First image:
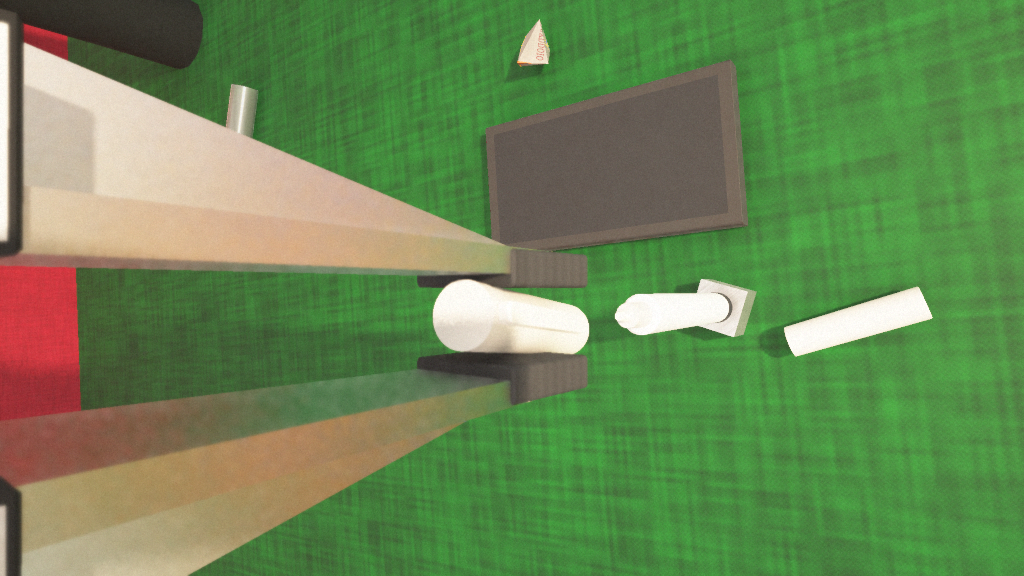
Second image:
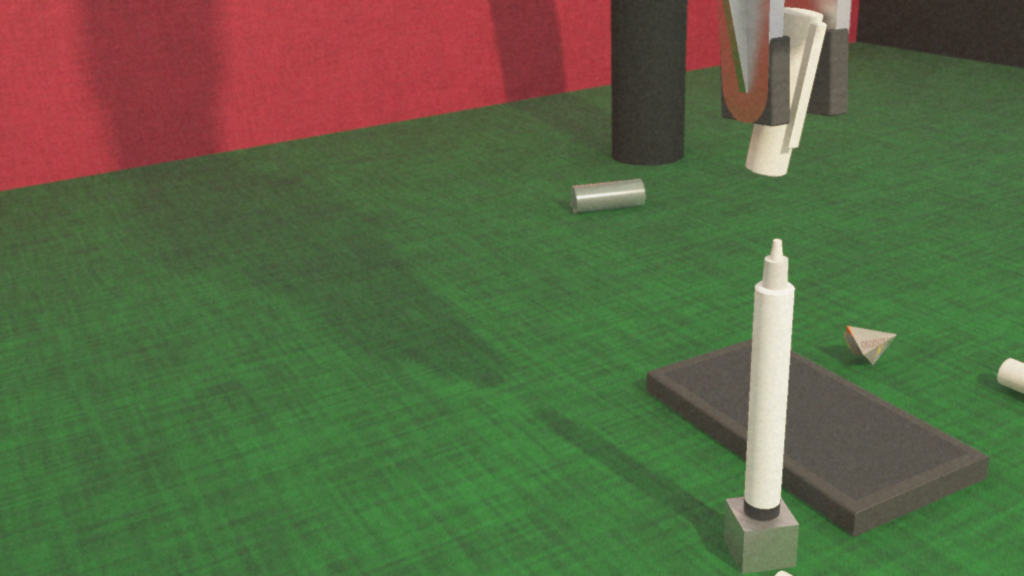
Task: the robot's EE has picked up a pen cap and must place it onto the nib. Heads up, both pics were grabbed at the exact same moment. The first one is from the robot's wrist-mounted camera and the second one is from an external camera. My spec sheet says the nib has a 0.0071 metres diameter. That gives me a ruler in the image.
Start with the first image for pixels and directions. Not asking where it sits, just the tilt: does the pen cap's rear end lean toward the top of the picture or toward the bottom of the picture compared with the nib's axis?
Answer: Up

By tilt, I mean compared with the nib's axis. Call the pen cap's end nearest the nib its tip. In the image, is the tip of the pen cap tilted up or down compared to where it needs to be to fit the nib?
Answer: down

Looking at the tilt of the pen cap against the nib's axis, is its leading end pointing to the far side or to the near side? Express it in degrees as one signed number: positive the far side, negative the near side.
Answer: +7.3

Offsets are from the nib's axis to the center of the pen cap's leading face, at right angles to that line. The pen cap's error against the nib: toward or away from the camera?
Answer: Away

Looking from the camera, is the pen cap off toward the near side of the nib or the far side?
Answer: Far side
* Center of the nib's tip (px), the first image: (618, 316)
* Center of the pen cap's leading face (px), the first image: (565, 329)
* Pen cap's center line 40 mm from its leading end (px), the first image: (473, 316)
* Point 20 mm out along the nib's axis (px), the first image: (581, 319)
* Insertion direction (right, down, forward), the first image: [0.56, 0.00, 0.83]
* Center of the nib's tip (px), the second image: (777, 240)
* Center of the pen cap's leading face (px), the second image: (765, 169)
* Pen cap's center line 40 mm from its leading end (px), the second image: (798, 25)
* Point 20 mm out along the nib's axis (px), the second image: (781, 172)
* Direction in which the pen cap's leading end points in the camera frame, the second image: [-0.10, 0.89, 0.44]
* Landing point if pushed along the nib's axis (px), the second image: (762, 237)
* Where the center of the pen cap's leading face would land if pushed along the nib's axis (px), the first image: (604, 325)
